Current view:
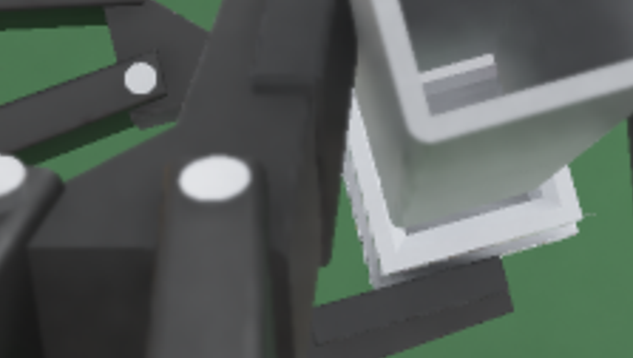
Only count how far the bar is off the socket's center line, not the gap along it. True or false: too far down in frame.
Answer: True
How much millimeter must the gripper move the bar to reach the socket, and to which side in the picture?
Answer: 3 mm to the right
